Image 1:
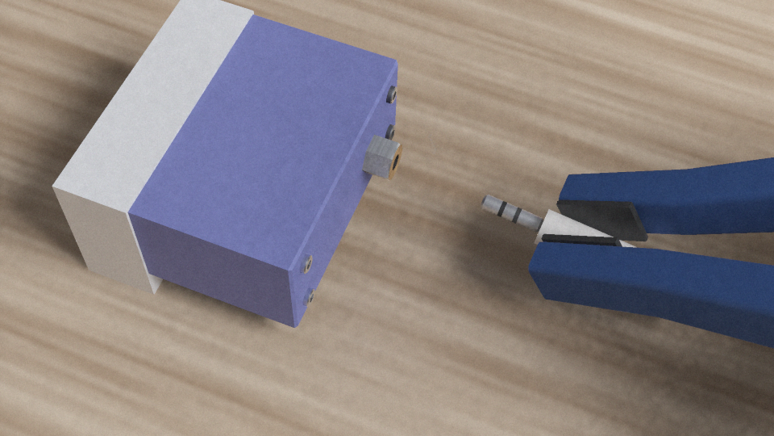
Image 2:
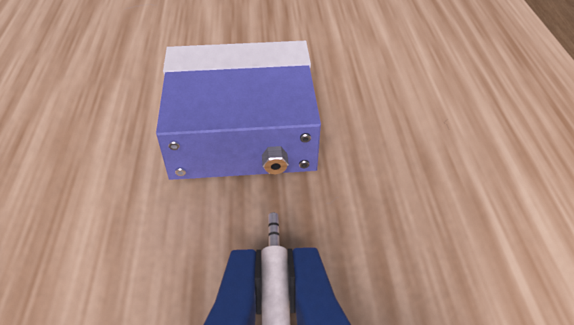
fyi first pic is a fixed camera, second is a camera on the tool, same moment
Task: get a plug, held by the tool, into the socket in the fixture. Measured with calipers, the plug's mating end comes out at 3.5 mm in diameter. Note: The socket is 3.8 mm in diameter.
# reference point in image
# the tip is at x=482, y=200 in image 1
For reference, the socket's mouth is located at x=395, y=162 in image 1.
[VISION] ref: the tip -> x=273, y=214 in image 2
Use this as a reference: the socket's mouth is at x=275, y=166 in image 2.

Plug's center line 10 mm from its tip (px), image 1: x=524, y=218
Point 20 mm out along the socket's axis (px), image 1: x=479, y=190
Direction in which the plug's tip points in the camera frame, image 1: [-0.91, -0.40, 0.13]
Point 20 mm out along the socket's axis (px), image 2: x=279, y=210
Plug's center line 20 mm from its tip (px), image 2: x=274, y=269
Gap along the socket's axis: 21.6 mm
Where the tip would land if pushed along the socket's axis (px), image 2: x=269, y=166
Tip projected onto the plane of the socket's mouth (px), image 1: x=391, y=169
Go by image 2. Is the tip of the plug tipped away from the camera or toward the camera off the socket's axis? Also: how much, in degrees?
Toward, 5°
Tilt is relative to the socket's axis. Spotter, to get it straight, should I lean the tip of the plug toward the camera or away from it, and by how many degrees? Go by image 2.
Away from the camera, 5°
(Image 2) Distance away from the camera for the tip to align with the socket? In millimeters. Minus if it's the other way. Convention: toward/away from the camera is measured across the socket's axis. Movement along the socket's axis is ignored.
0.1
